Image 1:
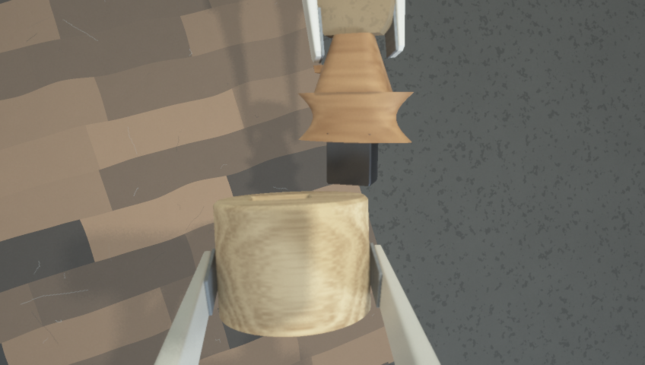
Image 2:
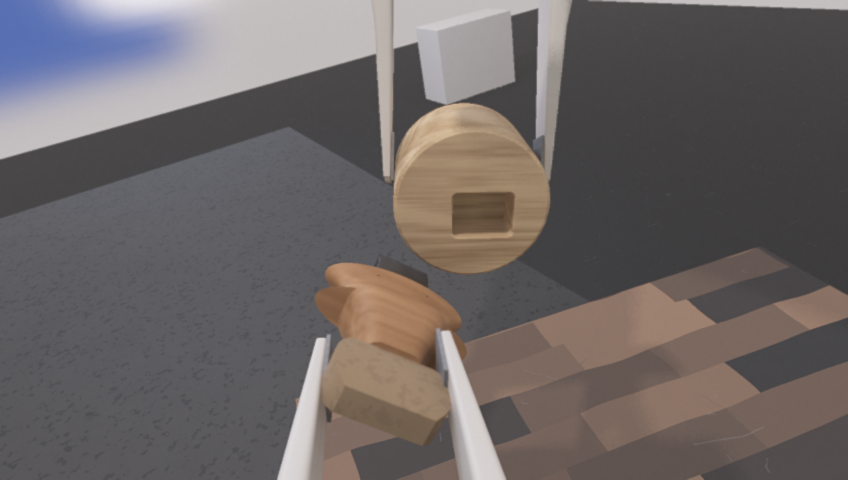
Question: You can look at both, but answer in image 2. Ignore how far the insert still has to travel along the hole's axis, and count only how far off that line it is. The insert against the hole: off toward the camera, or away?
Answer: away
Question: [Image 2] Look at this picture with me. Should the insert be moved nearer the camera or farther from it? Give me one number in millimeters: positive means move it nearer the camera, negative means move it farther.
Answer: +17.1 mm
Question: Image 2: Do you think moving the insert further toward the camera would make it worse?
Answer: No
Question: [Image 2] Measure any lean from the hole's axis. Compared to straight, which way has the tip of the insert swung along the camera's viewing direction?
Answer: Away from the camera
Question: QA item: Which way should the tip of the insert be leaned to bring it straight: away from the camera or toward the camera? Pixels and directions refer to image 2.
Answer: The tip should be leaned 7.3° toward the camera.
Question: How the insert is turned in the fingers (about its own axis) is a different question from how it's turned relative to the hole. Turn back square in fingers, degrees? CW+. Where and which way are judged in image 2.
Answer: -26.1°
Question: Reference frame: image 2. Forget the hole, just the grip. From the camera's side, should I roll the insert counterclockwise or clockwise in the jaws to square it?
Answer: counterclockwise
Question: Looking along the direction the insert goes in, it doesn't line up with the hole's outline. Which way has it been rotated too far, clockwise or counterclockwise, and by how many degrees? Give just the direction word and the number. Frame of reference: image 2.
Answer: clockwise 25.7
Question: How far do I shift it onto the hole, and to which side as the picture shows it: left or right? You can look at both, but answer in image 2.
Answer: 30.0 mm to the right
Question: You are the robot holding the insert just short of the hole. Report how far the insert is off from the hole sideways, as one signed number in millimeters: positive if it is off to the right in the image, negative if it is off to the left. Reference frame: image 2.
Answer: -30.0 mm
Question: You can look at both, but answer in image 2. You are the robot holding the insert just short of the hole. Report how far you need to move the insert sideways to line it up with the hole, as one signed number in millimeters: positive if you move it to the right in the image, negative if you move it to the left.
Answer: +30.0 mm
